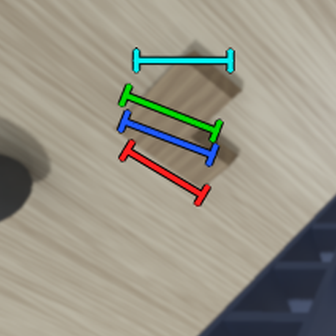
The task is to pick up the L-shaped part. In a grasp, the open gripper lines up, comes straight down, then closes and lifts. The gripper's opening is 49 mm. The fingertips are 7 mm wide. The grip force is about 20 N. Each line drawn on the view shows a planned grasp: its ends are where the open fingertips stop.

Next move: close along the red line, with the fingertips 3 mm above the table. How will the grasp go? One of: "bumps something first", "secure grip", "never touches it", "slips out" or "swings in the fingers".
never touches it
